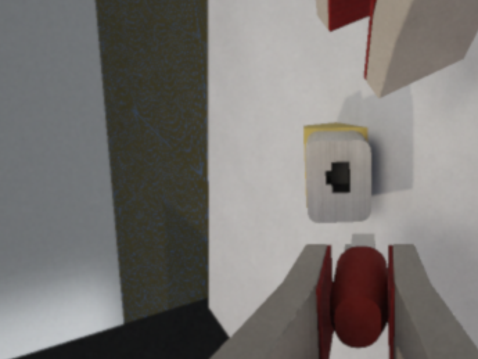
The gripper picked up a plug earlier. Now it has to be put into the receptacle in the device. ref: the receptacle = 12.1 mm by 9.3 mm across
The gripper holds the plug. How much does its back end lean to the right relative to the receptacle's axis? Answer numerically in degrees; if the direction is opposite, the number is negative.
-7
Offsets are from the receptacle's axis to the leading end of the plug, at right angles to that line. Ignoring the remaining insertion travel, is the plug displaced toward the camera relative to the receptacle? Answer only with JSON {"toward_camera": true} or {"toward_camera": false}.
{"toward_camera": false}
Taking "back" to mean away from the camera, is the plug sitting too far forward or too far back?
too far back
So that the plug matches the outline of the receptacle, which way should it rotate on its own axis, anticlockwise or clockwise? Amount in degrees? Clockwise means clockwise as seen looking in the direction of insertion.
0°
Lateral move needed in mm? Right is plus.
-2.3 mm
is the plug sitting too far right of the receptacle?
yes
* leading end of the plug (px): [363, 251]
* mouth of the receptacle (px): [340, 177]
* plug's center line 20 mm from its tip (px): [361, 283]
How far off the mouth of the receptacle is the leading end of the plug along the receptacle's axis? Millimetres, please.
Can't tell exactly when looking along the axis: about 27 to 47 mm. A look from the side would help.
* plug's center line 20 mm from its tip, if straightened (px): [370, 281]
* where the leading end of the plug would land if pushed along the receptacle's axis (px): [353, 209]
